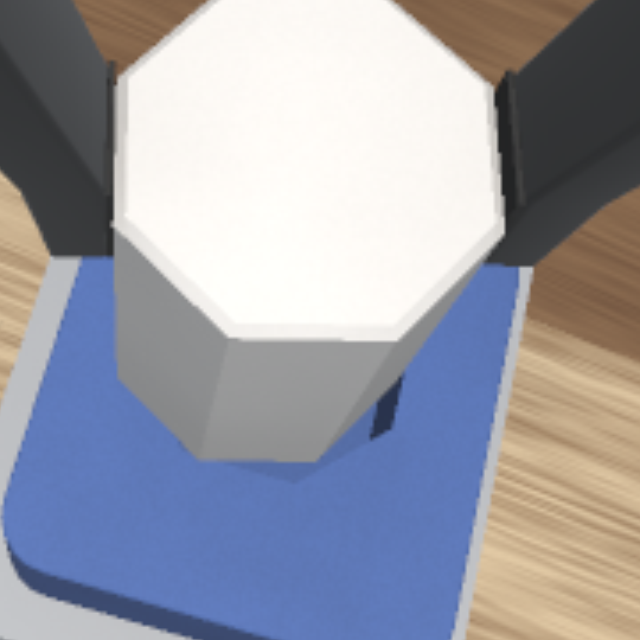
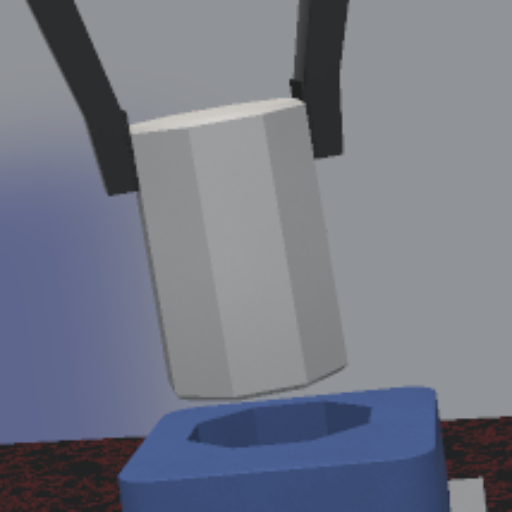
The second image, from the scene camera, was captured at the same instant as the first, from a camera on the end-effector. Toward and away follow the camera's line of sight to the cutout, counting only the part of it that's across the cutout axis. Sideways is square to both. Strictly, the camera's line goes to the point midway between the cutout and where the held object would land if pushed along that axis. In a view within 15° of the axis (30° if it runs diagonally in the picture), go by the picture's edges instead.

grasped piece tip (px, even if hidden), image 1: (255,326)
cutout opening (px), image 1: (272,338)
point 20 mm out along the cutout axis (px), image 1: (292,293)
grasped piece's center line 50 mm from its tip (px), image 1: (297,189)
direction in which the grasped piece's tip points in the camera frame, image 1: [-0.04, 0.35, 0.94]
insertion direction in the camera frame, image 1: [-0.07, 0.37, 0.93]
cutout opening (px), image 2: (280,423)
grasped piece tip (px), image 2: (257,378)
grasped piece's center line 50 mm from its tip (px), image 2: (220,158)
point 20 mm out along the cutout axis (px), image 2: (268,335)
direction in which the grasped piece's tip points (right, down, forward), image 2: [0.17, 0.98, 0.05]
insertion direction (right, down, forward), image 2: [0.13, 0.99, 0.02]
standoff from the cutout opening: 11 mm
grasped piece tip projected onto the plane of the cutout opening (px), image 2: (264,427)
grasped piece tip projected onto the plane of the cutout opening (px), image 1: (245,350)
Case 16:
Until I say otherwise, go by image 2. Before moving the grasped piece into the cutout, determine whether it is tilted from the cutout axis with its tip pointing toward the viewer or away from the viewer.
away
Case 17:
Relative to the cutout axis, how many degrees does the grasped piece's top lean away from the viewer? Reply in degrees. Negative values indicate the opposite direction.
-1.8
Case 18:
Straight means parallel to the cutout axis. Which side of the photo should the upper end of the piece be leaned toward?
The right.
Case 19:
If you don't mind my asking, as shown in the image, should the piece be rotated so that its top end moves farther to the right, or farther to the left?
Its top end should move 1.9° farther to the right.
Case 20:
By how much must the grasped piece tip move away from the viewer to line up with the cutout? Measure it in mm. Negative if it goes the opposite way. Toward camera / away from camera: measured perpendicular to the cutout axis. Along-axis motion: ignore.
+3
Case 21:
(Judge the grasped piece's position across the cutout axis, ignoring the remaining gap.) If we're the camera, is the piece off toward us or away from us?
toward us
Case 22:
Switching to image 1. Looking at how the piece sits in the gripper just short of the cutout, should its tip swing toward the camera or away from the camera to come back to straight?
Its tip should swing 2.3° toward the camera.
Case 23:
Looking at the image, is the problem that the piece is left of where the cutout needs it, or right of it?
It's left of it.
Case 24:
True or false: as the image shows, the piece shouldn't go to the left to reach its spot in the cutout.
True
